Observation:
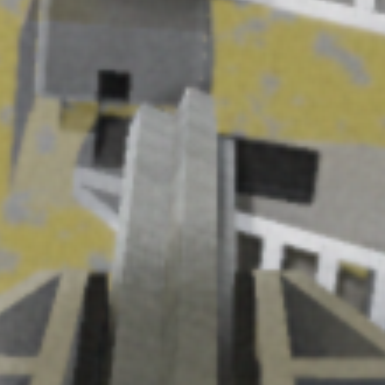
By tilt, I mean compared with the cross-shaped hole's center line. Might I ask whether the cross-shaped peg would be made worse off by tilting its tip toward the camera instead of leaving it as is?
Yes
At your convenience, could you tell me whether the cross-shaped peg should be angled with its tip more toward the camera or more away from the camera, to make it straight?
Away
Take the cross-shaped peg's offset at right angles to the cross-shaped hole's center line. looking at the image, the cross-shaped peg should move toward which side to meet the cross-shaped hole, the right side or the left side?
the left side
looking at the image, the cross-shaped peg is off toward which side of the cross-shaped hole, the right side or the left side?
the right side
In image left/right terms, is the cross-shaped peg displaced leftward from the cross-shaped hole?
No
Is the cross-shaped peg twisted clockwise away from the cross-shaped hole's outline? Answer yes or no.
Yes
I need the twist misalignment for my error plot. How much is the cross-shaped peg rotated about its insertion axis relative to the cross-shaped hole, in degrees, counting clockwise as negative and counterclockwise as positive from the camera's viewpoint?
-20°
